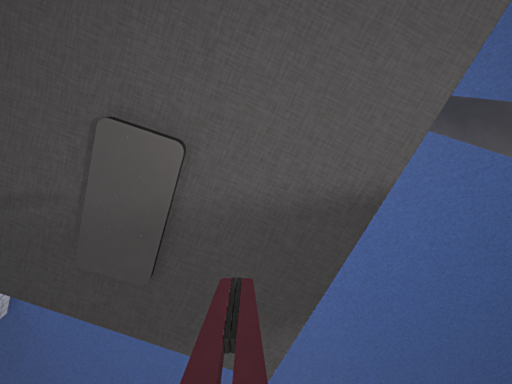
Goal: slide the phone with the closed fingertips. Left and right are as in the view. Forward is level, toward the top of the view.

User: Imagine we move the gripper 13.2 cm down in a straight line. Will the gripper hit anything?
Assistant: No
